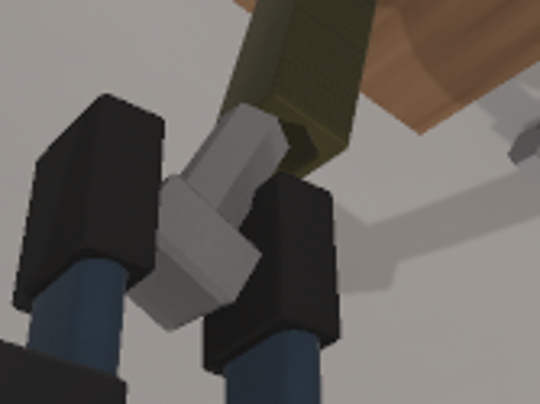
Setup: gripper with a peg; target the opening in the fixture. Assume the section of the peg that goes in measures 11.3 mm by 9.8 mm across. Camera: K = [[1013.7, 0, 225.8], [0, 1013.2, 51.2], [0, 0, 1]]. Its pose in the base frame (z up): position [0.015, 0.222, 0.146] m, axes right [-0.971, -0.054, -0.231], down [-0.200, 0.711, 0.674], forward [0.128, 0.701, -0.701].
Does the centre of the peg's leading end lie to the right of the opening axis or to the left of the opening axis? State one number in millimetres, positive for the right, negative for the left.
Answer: -3.7
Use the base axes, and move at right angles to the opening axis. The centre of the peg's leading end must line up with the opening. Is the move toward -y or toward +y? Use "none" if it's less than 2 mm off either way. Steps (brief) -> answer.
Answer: Move to the right ≈ 3.7 mm, along [-1.00, 0.09, 0.00]
Move away from the viewer ≈ 4.8 mm, along [0.09, 1.00, 0.00]
y: 3.7 × 0.09 + 4.8 × 1.0 = 5.1 mm
So: +y
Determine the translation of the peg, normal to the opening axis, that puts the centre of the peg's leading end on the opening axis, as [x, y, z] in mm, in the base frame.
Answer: [-3.2, 5.2, 0.0]
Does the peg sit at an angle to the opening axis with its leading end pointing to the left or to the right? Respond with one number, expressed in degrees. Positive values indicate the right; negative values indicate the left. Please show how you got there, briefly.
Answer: Leading end at [256, 129]
30 mm back along its center line: [158, 274]
If it were straight, that would be at [207, 299]
The difference has a component of 53.7 px to the left
At about 7.73 px/mm, that's 53.7 / 7.73 = 6.9 mm
Its tail end leans asin(6.9 / 30) = 13° that way, so its leading end points to the right
So: 13
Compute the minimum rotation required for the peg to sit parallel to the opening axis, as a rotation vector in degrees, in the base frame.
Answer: [-3, -13, 0]
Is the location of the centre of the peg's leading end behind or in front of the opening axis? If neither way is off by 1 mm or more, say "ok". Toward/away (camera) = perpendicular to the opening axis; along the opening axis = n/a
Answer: In front
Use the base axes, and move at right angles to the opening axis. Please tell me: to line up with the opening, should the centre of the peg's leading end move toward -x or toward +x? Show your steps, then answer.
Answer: Move to the right ≈ 3.7 mm, along [-1.00, 0.09, 0.00]
Move away from the viewer ≈ 4.8 mm, along [0.09, 1.00, 0.00]
x: 3.7 × -1.0 + 4.8 × 0.09 = -3.3 mm
So: -x
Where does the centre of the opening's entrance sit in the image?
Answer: [277, 146]
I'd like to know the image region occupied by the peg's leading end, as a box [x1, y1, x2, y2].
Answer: [228, 105, 285, 154]
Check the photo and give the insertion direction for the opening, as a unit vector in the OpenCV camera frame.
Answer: [0.23, -0.67, 0.70]
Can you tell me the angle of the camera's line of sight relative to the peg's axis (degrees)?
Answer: 49 degrees
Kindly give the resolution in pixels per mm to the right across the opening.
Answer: 6.5
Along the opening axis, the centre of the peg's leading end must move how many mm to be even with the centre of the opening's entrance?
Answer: 2.2 mm
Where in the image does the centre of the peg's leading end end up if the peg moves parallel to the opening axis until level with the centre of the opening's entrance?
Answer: [259, 119]
